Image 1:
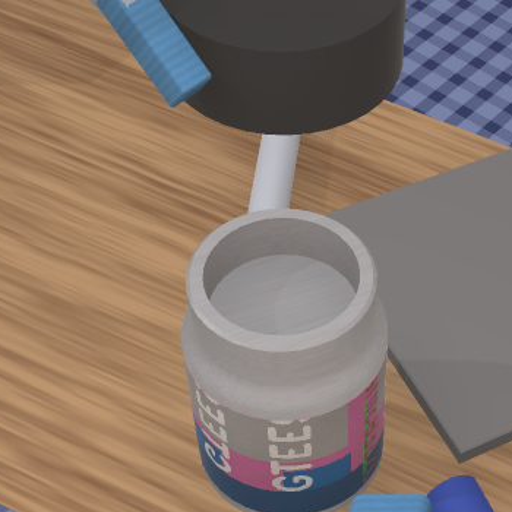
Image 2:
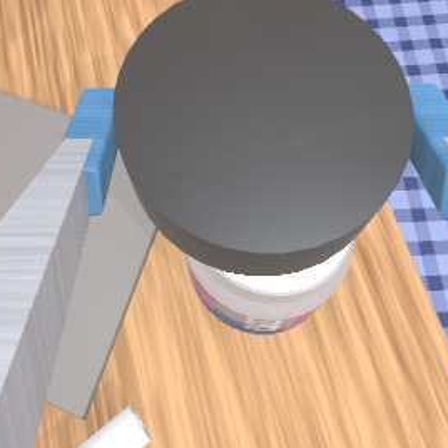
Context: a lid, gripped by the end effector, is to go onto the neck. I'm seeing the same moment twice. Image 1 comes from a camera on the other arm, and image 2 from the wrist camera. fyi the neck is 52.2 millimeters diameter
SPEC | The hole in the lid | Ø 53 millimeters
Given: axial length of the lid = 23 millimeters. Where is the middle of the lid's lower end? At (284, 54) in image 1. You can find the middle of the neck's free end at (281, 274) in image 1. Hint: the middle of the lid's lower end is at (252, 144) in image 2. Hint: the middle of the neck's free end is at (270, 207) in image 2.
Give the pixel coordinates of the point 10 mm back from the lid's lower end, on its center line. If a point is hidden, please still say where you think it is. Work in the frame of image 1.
(282, 18)
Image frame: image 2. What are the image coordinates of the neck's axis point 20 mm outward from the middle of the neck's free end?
(276, 188)
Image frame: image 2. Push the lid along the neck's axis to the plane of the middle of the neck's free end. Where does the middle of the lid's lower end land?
(242, 220)
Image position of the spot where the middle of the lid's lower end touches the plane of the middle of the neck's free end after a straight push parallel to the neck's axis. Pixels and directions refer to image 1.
(293, 249)
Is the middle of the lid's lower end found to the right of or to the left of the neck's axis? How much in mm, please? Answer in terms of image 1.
3.6 mm right
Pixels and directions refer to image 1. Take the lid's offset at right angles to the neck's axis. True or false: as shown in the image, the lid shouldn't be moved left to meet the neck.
False
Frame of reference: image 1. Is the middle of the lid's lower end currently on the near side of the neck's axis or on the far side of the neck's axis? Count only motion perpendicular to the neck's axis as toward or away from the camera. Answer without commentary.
far side
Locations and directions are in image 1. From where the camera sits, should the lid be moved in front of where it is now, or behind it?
in front
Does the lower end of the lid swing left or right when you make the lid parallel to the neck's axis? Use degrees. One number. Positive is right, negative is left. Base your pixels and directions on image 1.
0.0
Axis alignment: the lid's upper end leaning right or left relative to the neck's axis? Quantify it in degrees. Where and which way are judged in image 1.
0.0°
